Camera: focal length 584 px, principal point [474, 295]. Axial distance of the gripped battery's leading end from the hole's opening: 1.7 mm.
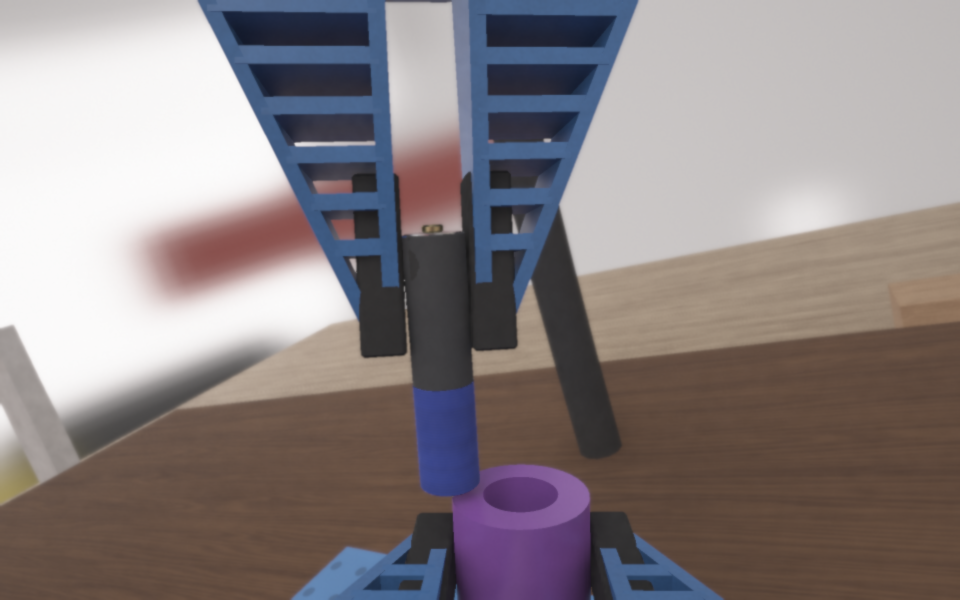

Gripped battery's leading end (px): [450, 483]
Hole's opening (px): [520, 493]
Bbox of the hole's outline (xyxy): [482, 476, 558, 512]
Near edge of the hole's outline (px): [523, 512]
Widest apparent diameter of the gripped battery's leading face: 57 px
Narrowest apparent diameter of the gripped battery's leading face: 27 px
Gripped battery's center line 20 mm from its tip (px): [442, 373]
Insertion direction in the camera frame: [0.04, 0.99, 0.13]
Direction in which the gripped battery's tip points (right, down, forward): [0.06, 0.99, 0.15]
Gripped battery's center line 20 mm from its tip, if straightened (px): [445, 372]
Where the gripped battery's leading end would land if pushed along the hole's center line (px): [450, 492]
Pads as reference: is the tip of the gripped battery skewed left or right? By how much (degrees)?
2 deg right
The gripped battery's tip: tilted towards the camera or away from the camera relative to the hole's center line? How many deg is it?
1 deg away
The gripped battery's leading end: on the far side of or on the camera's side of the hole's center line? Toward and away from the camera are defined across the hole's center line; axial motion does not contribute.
Far side
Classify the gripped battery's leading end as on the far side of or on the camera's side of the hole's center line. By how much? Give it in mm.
1.4 mm to the far side
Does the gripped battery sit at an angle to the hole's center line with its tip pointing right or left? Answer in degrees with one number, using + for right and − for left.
1
